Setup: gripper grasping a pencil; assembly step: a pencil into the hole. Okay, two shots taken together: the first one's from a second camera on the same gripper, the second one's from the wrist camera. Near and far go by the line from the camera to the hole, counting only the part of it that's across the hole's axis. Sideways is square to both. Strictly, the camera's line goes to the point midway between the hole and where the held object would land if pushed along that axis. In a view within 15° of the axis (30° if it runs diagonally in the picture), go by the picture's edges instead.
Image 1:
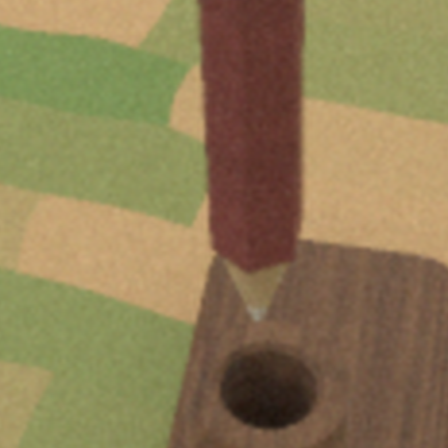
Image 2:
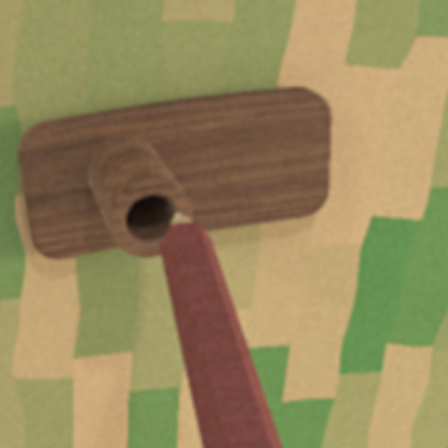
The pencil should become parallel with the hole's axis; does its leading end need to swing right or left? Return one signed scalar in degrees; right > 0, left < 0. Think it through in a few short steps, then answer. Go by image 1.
Leading end at [258, 316]
30 mm back along its center line: [254, 123]
If it were straight, that would be at [264, 92]
The difference has a component of 8.9 px left
At about 11.71 px/mm, that's 8.9 / 11.71 = 0.8 mm
Its rear end leans asin(0.8 / 30) = 2° that way, so its leading end points right
=> -2
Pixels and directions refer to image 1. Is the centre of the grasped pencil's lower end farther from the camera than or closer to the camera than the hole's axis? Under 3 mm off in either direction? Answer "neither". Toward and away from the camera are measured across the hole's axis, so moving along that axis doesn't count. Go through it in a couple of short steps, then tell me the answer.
Image 1: leading end at [258, 316], hole at [269, 385]
Image 2: leading end at [178, 215], hole at [151, 219]
Let g be the gap along the axis, d the offset away from image 1's camera, and s the offset to the right in image 1
s ≈ -1.3 mm
In image 1 it looks 6.4 mm out along the axis: 0.61 g + 0.79 d = 6.4
In image 2 it looks 4.6 mm across the axis (right is positive): 0.97 d - 0.23 s = 4.6
Solving: g = 4.7 mm, d = 4.4 mm
=> farther
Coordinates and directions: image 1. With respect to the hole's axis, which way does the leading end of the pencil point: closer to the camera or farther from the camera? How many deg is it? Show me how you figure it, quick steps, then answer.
If it were straight, the pencil would be seen about 39° from end-on
It's seen about 33° from end-on
Its rear end leans 39 - 33 = 6° closer to the camera, so its leading end points farther from the camera
=> farther, 6°
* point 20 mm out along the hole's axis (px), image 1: [274, 246]
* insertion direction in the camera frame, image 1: [-0.01, 0.75, 0.67]
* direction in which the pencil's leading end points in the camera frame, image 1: [0.02, 0.66, 0.75]
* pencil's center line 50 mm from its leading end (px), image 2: [213, 345]
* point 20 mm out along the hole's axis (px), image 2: [173, 259]
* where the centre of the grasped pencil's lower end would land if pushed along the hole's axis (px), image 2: [172, 206]
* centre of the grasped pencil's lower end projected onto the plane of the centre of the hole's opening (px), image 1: [257, 348]
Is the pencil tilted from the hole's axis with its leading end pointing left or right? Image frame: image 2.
right
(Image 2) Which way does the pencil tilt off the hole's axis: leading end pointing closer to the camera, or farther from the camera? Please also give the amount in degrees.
farther, 3°
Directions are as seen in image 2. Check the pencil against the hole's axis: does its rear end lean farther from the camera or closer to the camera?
closer
